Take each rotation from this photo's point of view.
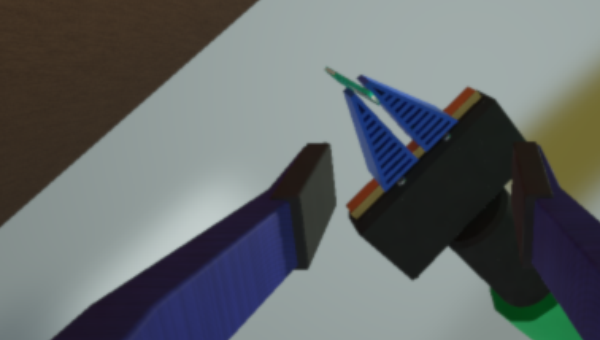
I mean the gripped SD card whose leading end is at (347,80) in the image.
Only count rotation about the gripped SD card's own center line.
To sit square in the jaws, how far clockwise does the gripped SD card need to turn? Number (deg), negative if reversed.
15

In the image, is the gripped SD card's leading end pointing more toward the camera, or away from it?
Toward
